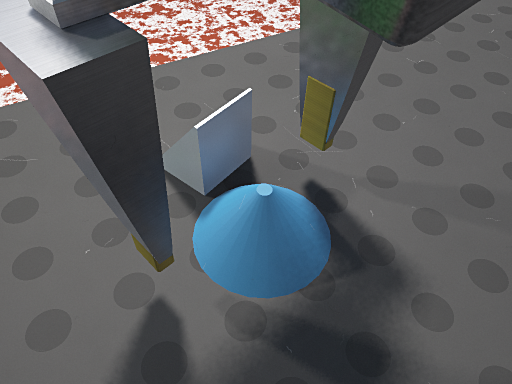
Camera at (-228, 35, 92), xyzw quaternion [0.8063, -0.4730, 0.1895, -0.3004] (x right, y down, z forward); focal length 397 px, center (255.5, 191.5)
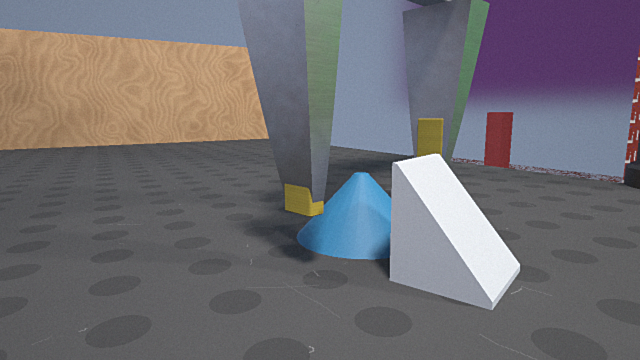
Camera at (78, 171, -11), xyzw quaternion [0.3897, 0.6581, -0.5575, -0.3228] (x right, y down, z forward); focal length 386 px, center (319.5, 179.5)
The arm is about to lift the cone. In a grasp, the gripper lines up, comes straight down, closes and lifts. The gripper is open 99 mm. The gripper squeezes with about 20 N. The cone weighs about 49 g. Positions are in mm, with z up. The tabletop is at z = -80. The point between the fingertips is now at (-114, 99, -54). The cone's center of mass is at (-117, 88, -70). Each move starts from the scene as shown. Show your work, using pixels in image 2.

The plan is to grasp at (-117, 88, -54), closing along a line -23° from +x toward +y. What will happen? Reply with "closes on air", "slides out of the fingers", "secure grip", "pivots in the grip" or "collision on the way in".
Open fingertips: (285, 204) and (416, 180)
Their height above the table: 26 mm
Way in: clear.
The fingers overlap it by 10 mm from their tips.
They meet a corner or a slope.
That's too steep for friction to hold.
Answer: slides out of the fingers

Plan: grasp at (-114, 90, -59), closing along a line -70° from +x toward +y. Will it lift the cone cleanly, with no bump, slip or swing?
Open fingertips: (275, 198) and (456, 203)
Their height above the table: 21 mm
Way in: clear.
The fingers overlap it by 15 mm from their tips.
They meet a corner or a slope.
That's too steep for friction to hold.
Answer: No
